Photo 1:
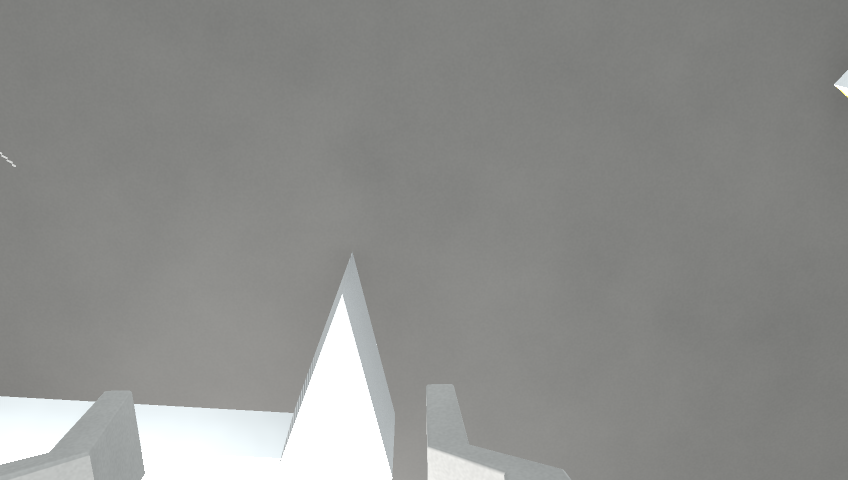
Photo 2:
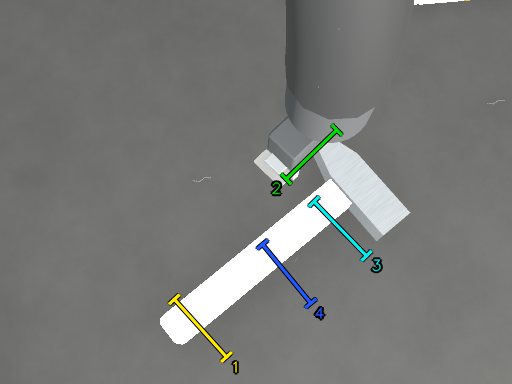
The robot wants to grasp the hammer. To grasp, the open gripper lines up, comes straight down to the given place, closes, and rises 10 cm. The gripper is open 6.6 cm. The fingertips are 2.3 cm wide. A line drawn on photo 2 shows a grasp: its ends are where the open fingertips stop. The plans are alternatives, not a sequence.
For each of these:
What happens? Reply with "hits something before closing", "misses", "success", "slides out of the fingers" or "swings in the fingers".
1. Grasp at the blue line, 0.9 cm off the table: hits something before closing
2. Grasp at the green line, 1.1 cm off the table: swings in the fingers
